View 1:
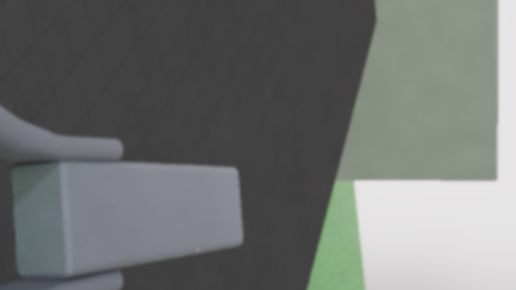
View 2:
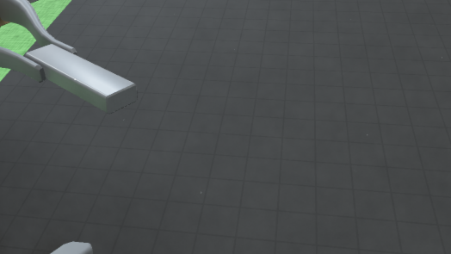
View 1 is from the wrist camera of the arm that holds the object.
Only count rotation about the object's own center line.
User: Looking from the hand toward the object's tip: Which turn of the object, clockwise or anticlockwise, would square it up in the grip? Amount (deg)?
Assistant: 4.9° clockwise
